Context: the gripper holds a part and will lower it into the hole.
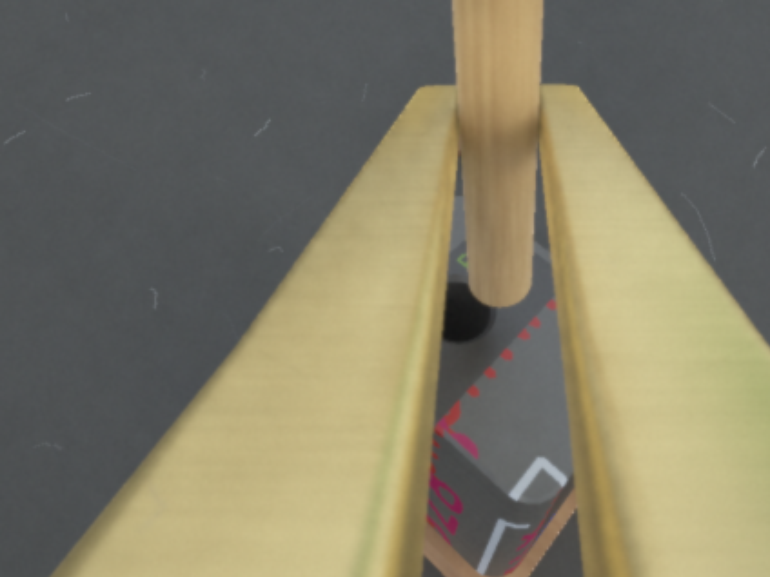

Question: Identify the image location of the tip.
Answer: (500, 279)
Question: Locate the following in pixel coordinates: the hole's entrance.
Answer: (457, 308)
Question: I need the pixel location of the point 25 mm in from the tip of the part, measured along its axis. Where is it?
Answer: (499, 187)
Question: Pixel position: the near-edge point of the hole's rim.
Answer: (450, 338)
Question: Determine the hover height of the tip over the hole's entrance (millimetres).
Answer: 10.4
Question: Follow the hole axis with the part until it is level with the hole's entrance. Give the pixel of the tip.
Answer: (491, 310)
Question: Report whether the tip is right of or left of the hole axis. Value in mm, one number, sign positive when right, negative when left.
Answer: +6.2
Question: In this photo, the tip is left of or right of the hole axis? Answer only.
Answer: right
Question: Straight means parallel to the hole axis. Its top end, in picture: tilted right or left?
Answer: left
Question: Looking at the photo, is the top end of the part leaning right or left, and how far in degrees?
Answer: Left, 9°
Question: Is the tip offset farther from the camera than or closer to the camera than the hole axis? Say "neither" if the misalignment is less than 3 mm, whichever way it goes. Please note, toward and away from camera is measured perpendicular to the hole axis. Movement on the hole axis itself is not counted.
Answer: neither
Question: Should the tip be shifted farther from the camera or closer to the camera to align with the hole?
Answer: closer
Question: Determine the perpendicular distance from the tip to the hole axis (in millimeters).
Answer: 6.3
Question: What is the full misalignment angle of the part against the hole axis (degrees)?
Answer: 9
